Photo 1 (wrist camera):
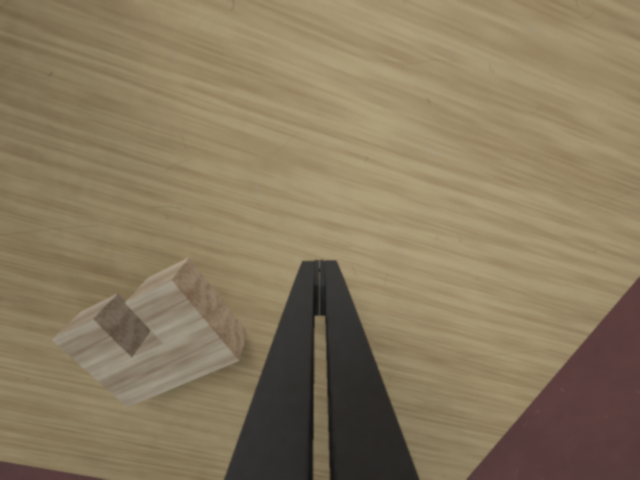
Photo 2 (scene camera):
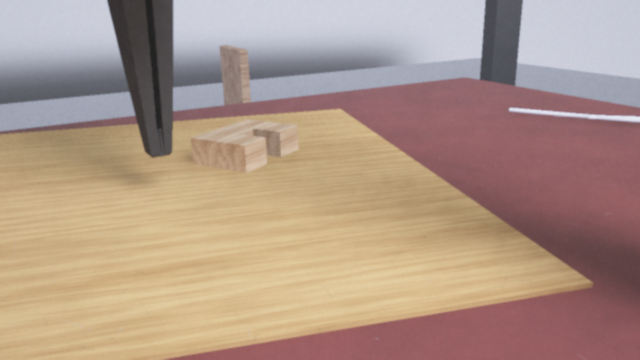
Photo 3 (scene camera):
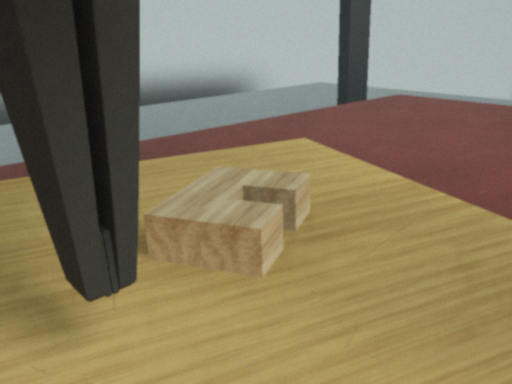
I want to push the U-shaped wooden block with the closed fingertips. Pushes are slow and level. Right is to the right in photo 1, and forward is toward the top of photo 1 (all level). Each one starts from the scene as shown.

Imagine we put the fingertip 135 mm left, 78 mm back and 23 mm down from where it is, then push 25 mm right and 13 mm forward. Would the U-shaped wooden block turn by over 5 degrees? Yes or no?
No

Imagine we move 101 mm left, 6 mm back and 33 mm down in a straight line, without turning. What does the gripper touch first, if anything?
The U-shaped wooden block

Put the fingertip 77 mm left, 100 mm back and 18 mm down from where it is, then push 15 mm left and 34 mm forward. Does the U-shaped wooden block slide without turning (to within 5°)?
No.

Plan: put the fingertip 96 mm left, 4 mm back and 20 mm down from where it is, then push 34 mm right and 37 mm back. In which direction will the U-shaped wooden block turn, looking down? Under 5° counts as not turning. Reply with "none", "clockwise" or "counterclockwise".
clockwise

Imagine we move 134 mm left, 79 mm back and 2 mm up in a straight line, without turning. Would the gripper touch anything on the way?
No

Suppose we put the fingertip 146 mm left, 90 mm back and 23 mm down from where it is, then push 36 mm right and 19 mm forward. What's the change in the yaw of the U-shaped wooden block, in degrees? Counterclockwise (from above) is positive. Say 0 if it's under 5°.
0

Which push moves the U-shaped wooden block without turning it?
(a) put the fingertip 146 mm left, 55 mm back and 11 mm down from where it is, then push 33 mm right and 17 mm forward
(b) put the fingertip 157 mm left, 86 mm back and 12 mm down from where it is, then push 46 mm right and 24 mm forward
(b)
